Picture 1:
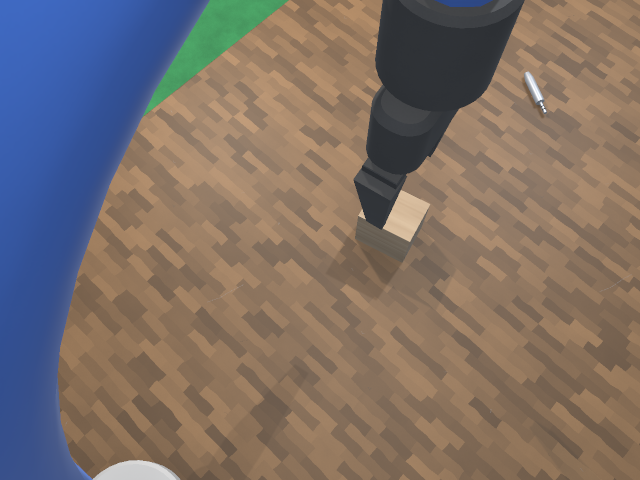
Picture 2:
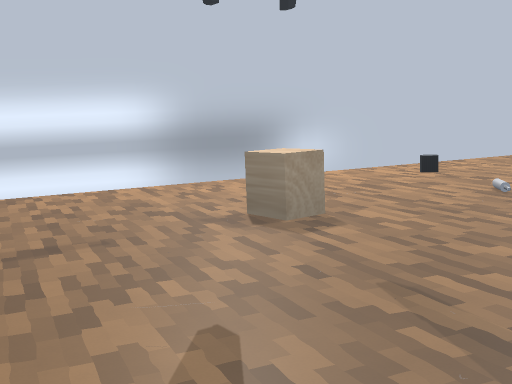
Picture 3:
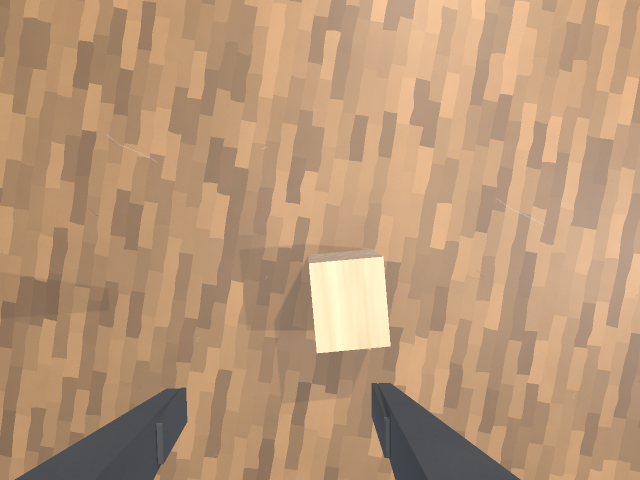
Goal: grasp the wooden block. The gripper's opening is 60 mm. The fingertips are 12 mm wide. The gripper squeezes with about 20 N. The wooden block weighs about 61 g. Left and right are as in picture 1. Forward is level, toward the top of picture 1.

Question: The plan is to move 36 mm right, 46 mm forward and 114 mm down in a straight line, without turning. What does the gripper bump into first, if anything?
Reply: The wooden block
